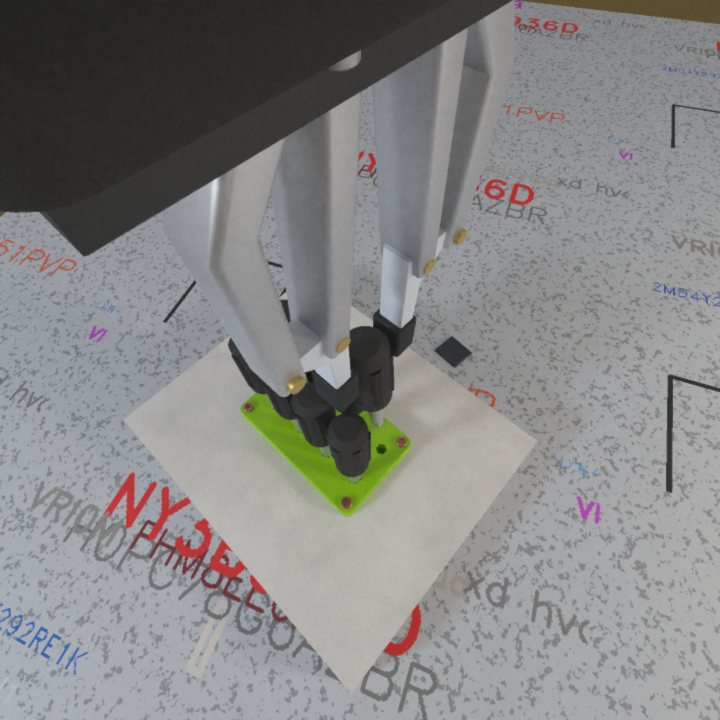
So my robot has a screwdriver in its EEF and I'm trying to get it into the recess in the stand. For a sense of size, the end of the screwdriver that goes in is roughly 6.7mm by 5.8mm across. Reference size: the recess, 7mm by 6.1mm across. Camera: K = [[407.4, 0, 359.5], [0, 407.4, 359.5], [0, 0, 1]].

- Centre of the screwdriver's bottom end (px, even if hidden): (377, 422)
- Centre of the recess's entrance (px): (381, 448)
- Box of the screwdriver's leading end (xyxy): [371, 417, 382, 427]
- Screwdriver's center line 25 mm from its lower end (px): (374, 405)
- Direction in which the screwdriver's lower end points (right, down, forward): [0.09, 0.43, 0.90]
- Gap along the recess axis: 40.3 mm
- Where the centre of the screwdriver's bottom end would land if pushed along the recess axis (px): (376, 447)

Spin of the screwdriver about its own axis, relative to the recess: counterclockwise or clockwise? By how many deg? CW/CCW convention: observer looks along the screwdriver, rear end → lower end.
0 degrees

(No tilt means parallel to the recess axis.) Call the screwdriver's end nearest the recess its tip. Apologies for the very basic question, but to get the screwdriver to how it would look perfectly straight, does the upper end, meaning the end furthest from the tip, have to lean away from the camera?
Yes

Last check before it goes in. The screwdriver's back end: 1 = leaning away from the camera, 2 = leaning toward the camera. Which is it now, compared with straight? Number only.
2

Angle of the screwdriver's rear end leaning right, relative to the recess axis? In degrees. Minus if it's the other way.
-3
